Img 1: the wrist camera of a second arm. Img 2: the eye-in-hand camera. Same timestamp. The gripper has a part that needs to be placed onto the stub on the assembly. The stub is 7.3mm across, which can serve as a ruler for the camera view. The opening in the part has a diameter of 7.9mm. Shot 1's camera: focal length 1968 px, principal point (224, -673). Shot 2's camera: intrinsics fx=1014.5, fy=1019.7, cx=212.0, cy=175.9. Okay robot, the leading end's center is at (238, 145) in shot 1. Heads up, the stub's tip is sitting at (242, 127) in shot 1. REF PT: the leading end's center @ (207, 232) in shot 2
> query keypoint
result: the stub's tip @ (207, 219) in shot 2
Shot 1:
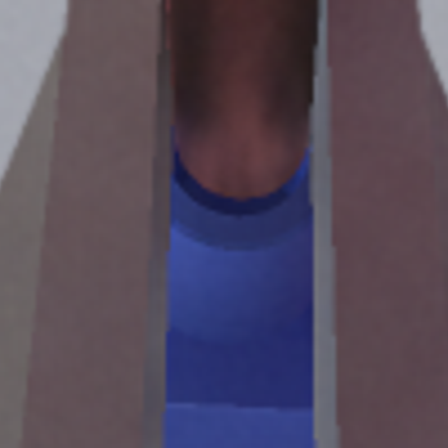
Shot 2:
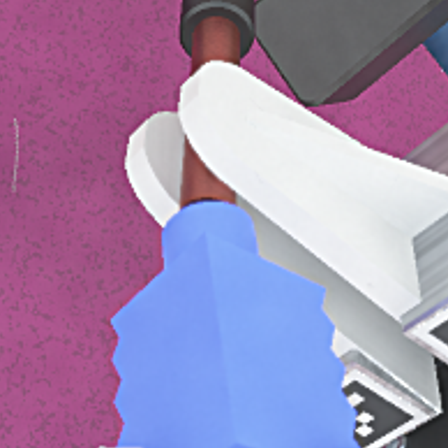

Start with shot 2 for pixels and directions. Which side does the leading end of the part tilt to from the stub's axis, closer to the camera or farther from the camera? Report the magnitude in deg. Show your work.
If it were straight, the part would be seen about 43° from end-on
It's seen about 47° from end-on
Its rear end leans 47 - 43 = 4° farther from the camera, so its leading end points closer to the camera
=> 4 deg closer

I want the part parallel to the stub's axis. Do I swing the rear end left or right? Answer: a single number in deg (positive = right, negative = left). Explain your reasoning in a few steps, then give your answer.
Leading end at (207, 232)
20 mm back along its center line: (227, 369)
If it were straight, that would be at (201, 362)
The difference has a component of 26.9 px right
At about 9.31 px/mm, that's 26.9 / 9.31 = 2.9 mm
Its rear end leans asin(2.9 / 20) = 8° that way, so its leading end points left
=> -8
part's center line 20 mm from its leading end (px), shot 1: (223, 314)
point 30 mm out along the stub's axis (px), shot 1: (240, 300)
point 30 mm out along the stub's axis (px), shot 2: (196, 421)
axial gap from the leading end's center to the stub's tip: 2.5 mm
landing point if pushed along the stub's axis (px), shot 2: (208, 218)
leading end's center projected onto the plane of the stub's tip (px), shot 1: (238, 127)

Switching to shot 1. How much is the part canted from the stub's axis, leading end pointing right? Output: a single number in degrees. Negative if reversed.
+2

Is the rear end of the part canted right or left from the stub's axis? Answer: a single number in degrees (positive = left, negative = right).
+2
